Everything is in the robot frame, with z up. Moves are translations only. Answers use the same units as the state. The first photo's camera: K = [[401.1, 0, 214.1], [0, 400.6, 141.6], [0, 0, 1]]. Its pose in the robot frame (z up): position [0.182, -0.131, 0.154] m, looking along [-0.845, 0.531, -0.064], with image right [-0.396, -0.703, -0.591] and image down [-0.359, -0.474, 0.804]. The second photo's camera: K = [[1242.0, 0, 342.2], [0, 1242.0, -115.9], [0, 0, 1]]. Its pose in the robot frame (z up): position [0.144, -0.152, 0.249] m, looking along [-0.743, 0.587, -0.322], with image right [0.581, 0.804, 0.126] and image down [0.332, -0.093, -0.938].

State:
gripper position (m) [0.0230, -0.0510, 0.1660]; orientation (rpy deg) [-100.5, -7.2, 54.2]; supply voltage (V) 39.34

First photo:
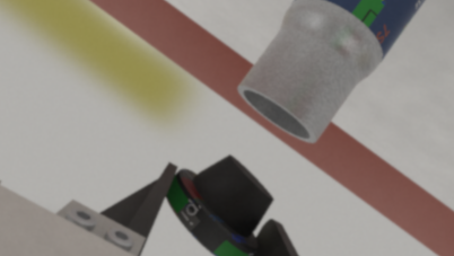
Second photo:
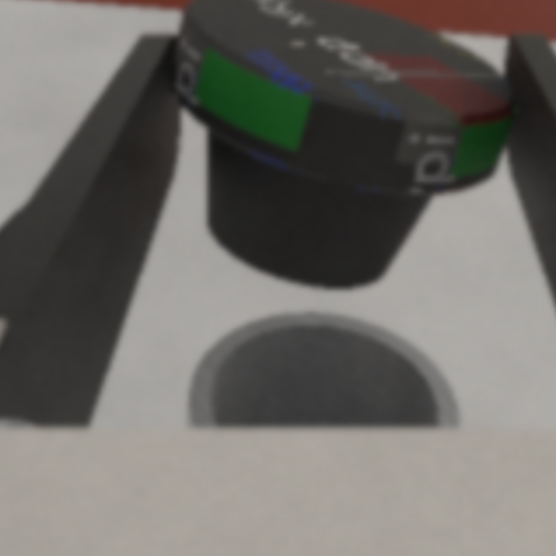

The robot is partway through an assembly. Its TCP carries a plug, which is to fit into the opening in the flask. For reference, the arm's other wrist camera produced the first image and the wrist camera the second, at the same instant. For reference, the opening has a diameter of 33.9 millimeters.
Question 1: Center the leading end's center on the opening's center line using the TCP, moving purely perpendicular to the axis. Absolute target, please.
[0.0272, -0.0452, 0.1660]
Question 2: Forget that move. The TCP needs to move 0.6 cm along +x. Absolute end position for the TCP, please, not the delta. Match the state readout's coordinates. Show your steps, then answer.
Now at [0.0230, -0.0510, 0.1660]
Move by [0.0060, 0.0000, 0.0000]
x: 0.0230 + 0.0060 = 0.0290
y: -0.0510 + 0.0000 = -0.0510
z: 0.1660 + 0.0000 = 0.1660
Final answer: [0.0290, -0.0510, 0.1660]
